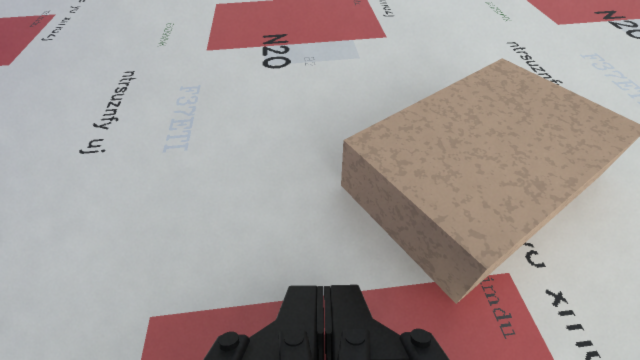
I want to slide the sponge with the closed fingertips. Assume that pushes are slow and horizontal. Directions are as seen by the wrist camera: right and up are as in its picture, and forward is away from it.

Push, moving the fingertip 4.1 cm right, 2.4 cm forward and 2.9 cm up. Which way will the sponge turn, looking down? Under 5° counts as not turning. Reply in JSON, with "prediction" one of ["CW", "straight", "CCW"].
{"prediction": "straight"}

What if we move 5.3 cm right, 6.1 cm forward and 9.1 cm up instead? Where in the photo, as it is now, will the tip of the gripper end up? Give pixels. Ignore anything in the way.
[427, 82]

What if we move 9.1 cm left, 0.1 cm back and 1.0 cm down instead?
[35, 343]
